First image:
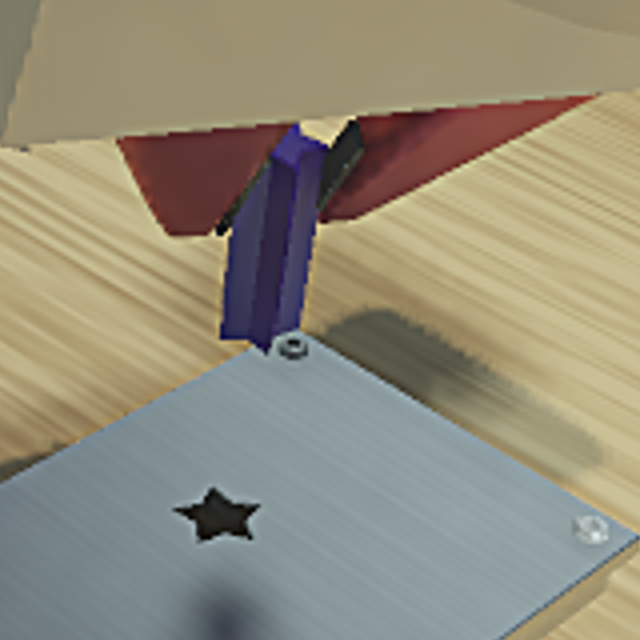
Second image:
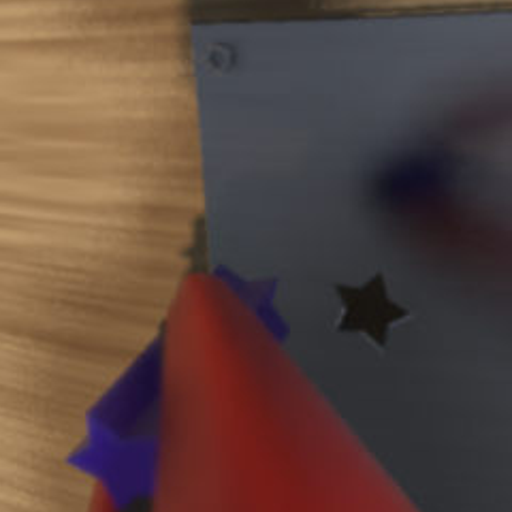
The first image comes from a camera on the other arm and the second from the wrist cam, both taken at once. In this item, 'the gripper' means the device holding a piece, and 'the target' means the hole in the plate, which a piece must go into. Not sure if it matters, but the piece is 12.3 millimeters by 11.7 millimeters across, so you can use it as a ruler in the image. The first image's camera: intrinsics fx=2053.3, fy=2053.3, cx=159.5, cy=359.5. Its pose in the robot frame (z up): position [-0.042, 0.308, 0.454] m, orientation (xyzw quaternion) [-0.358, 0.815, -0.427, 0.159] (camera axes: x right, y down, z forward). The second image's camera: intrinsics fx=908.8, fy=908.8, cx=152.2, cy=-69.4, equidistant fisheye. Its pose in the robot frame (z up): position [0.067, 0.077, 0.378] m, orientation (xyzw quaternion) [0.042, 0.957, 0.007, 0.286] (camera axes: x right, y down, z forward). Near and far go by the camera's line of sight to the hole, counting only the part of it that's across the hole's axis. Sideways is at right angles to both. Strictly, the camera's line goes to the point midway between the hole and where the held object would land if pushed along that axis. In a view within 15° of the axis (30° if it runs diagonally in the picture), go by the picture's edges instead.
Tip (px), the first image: (255, 327)
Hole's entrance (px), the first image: (220, 516)
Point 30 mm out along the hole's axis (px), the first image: (233, 351)
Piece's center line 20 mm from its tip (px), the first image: (269, 223)
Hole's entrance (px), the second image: (368, 311)
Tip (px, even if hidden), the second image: (246, 303)
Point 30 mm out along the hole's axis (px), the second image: (280, 405)
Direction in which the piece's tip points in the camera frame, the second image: [0.43, -0.12, 0.90]
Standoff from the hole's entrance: 25.5 mm
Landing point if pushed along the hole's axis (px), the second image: (326, 238)
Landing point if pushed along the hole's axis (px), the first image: (242, 464)

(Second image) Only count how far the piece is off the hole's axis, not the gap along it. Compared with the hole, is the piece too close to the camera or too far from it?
Too close

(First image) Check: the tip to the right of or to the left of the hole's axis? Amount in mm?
2.7 mm right

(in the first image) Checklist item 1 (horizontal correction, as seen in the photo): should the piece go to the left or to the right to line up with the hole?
Left
